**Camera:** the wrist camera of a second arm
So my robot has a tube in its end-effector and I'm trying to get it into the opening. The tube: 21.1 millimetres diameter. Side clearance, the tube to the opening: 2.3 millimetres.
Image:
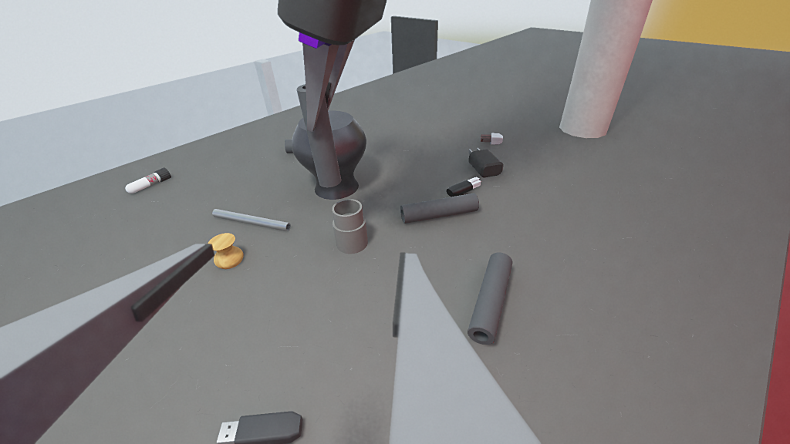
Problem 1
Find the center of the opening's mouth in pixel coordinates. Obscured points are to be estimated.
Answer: [347, 207]

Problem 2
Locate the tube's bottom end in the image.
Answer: [330, 181]

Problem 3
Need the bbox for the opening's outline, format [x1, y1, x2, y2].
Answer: [333, 200, 359, 215]

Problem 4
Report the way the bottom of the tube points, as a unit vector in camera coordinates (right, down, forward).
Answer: [0.08, 0.79, 0.61]

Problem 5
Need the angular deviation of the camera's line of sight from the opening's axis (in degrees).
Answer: 55°

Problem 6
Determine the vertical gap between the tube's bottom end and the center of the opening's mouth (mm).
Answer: 27.8 mm

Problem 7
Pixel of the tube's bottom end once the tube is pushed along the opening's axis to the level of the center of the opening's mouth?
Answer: [334, 205]

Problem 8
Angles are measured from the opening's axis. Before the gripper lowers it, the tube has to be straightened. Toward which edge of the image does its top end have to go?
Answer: Right

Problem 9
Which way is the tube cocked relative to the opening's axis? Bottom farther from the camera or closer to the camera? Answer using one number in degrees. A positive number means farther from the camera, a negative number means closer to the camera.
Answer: -1

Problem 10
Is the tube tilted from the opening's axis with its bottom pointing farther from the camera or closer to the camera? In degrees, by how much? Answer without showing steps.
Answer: Closer, 1°

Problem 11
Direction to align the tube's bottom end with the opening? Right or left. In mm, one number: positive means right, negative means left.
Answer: 11.8

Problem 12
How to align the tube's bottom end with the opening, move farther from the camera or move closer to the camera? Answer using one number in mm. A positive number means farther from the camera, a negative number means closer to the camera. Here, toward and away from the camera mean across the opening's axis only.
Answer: -6.7

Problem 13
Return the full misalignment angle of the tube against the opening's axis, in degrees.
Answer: 2°
